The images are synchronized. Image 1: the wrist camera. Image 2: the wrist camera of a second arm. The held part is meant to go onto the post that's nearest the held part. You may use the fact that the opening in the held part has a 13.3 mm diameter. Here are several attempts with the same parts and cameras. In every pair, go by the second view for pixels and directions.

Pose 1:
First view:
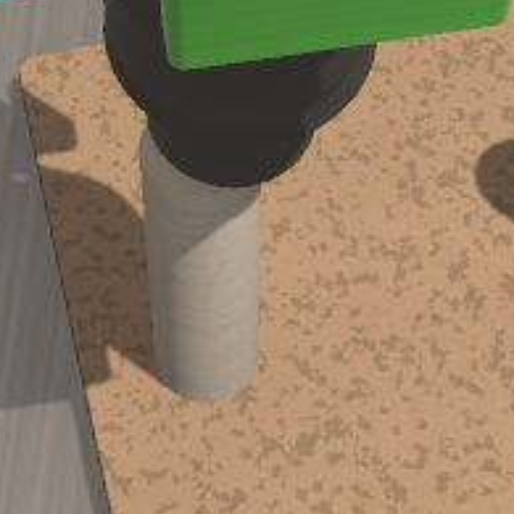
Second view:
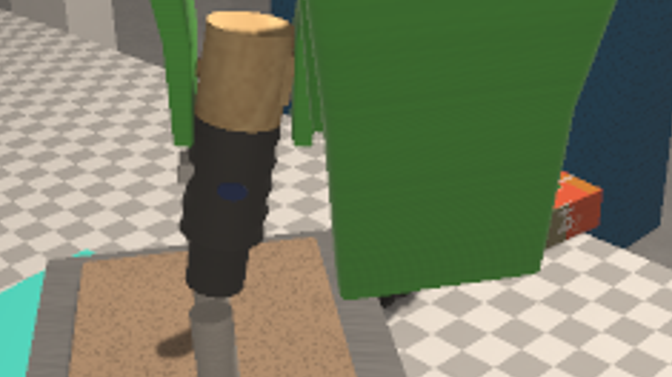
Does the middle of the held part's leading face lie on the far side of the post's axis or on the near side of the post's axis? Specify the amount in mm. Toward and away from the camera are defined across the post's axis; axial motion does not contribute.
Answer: Far side, 2.7 mm
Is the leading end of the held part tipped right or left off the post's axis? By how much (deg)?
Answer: Left, 12°
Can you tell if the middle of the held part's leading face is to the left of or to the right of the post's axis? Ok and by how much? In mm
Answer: Right, 2.1 mm
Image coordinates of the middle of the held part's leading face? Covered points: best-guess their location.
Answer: (214, 283)

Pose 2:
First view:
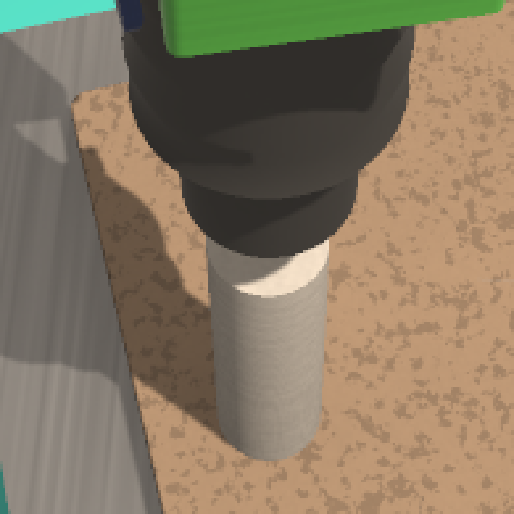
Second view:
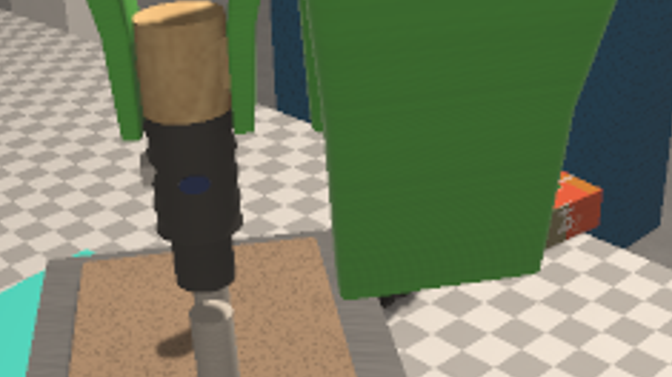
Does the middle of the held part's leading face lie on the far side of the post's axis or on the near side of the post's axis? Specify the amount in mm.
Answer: Far side, 0.2 mm
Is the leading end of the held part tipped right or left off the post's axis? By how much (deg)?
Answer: 0°
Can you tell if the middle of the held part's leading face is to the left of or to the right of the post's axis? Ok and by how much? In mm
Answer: Left, 0.1 mm
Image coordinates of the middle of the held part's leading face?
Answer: (206, 277)
